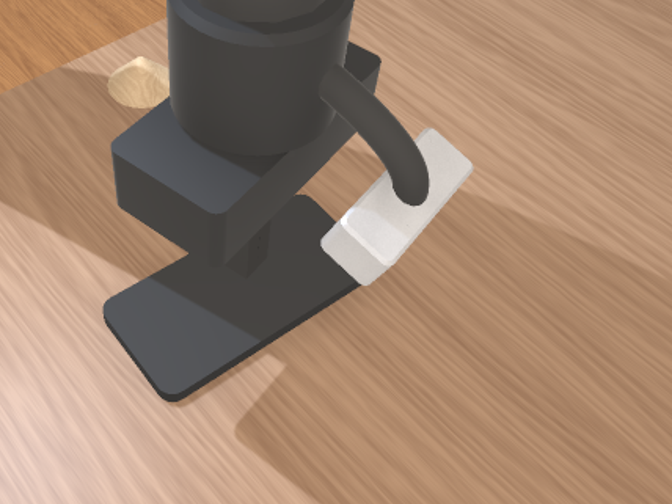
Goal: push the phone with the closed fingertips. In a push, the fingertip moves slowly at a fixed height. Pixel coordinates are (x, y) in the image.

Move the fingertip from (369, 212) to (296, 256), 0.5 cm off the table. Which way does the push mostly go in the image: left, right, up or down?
left

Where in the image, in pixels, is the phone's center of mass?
(242, 289)

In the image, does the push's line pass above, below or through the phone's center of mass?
Through it

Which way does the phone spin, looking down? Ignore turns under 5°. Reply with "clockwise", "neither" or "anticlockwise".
neither
